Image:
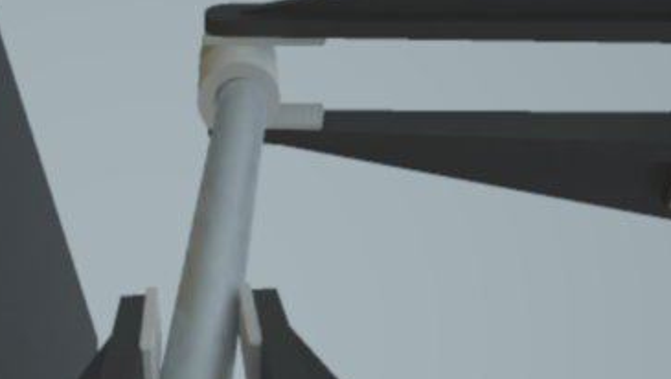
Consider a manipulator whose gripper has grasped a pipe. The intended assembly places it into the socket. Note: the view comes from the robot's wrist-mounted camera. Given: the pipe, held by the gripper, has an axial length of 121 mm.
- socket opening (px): [238, 101]
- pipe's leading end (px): [242, 102]
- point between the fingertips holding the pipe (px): [199, 313]
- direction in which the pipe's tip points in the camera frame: [0.15, -0.63, 0.76]
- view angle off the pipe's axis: 26 degrees
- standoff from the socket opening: 4.1 mm
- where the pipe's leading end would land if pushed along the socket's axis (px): [242, 94]
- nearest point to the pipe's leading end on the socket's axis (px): [238, 109]
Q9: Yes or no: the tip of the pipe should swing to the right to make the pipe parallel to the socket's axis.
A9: no
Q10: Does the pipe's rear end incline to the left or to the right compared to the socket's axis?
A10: left
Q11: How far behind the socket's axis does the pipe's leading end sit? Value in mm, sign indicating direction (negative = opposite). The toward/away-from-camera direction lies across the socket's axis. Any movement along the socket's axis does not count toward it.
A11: -1.6
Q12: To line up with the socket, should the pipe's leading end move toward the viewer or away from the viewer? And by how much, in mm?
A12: away, 1.6 mm
